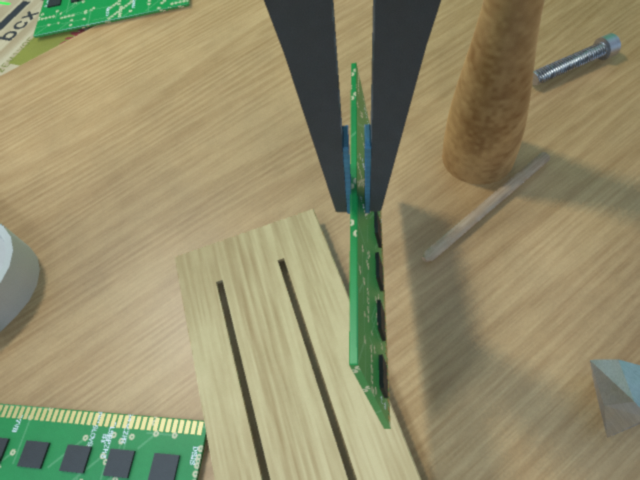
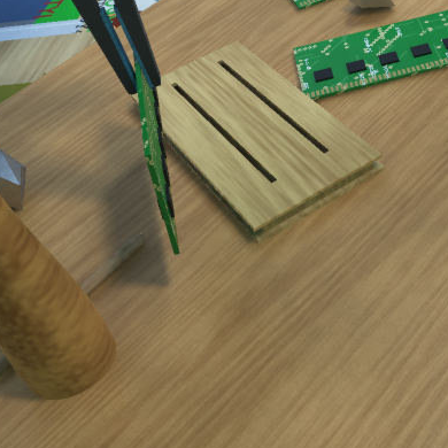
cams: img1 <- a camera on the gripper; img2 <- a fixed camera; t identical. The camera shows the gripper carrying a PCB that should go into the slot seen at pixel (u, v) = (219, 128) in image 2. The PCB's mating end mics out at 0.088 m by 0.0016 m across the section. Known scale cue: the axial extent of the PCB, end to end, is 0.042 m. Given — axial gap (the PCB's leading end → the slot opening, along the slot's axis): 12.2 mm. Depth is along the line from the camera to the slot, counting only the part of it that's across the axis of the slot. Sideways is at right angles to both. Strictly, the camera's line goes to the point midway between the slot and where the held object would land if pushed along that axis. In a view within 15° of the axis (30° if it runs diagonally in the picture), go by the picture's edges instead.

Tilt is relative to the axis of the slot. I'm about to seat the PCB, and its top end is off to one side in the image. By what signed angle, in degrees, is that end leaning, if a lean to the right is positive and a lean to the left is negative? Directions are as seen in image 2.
6.4°
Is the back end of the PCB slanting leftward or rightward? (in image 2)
It slants rightward.
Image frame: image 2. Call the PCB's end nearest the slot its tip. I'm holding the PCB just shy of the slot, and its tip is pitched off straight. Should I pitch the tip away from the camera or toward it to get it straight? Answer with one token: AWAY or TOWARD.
TOWARD
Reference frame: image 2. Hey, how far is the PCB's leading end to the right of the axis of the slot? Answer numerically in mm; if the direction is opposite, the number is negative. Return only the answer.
-22
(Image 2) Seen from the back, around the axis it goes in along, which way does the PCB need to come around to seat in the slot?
Counterclockwise
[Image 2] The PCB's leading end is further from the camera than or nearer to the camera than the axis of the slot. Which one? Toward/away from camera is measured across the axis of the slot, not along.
Nearer
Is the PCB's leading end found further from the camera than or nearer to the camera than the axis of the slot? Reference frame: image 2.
Nearer
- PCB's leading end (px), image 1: (381, 273)
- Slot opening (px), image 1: (321, 383)
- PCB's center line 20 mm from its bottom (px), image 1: (369, 233)
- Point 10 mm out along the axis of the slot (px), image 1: (316, 374)
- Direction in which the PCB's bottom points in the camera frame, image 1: [0.25, 0.58, 0.78]
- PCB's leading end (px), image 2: (164, 162)
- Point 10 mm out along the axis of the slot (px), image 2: (211, 107)
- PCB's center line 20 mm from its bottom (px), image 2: (152, 117)
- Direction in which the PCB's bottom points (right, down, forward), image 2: [0.00, 0.73, 0.68]
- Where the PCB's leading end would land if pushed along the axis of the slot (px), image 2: (176, 188)
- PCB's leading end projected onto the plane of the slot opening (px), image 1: (382, 290)
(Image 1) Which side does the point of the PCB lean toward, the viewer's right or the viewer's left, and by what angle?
The viewer's right, 6.0°
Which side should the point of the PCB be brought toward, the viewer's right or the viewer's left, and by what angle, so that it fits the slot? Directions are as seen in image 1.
The viewer's left, 6.0°
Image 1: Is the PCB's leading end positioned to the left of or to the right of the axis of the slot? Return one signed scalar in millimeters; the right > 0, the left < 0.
24
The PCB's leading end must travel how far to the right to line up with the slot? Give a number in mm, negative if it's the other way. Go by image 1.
-24
